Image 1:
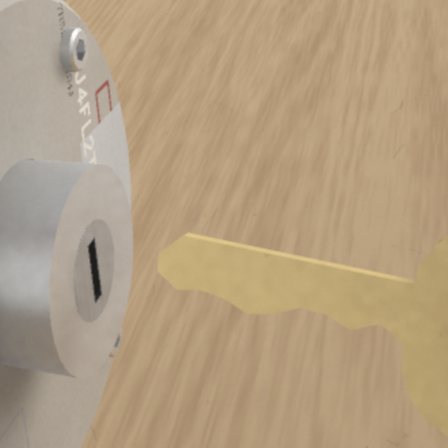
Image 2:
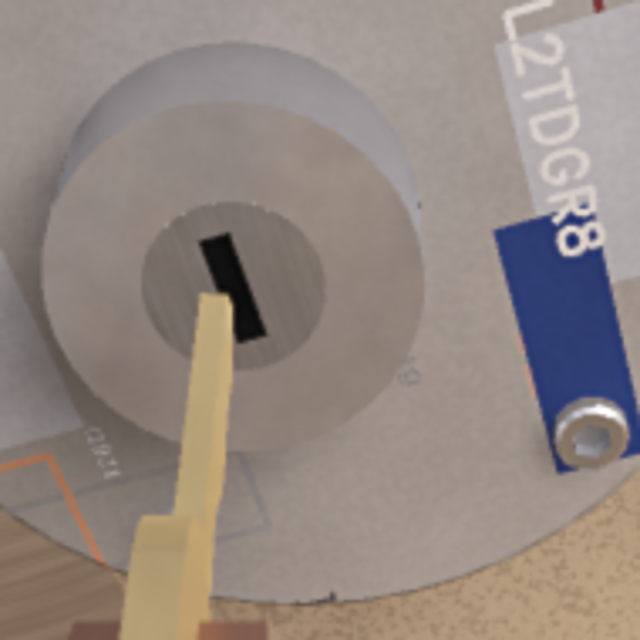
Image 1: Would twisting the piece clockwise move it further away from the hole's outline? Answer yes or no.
Yes
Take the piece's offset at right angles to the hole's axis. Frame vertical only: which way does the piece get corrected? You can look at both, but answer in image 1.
Toward the bottom
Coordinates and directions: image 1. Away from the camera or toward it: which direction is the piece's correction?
Away from the camera.
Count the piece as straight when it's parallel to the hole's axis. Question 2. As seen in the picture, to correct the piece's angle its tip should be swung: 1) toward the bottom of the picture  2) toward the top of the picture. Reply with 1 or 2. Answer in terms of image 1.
1
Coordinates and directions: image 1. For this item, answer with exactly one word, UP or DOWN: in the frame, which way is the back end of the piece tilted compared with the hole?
DOWN
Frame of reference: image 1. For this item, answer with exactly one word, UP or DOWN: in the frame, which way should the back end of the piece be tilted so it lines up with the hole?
UP
